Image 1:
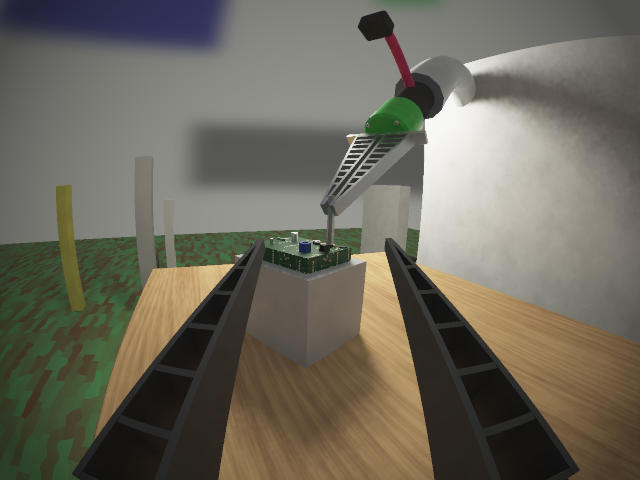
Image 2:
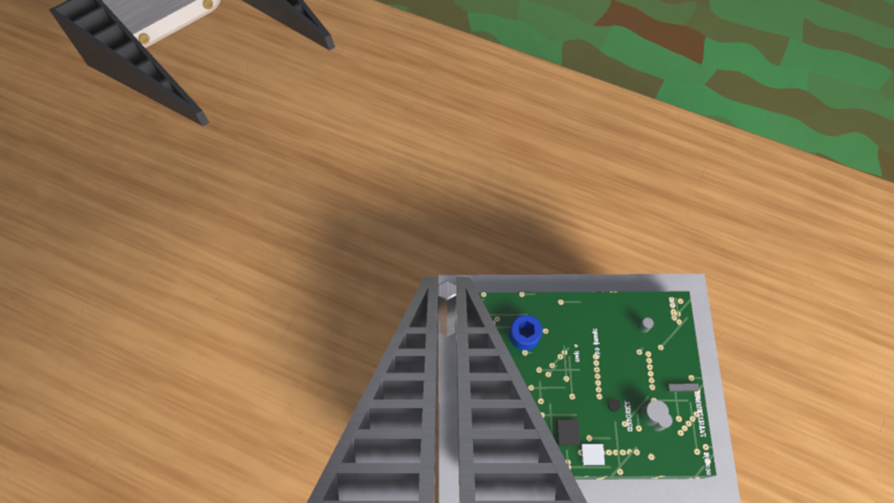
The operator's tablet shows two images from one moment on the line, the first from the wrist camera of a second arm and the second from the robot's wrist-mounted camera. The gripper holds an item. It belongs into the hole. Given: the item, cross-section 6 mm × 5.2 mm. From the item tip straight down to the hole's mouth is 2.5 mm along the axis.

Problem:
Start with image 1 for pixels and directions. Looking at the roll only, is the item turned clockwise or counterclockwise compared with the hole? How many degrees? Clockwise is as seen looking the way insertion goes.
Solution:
0°
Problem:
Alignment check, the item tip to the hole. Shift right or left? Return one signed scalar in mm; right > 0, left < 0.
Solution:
-21
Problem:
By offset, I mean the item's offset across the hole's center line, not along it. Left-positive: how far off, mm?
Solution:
-21 mm
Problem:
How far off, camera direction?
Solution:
17 mm too close to the camera.
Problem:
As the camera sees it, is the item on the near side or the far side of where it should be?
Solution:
the near side
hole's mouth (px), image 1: [305, 242]
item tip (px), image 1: [329, 244]
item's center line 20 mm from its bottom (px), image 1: [330, 220]
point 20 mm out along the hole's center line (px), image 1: [305, 220]
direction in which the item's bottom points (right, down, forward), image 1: [-0.04, 0.98, 0.18]
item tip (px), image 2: [446, 328]
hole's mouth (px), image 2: [526, 329]
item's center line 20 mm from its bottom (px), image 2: [446, 311]
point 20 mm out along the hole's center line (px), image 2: [533, 311]
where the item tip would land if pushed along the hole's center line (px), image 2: [446, 330]
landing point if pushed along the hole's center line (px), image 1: [329, 247]
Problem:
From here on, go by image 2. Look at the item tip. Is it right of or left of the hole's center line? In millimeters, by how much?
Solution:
left, 27 mm
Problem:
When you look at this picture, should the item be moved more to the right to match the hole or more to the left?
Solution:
right
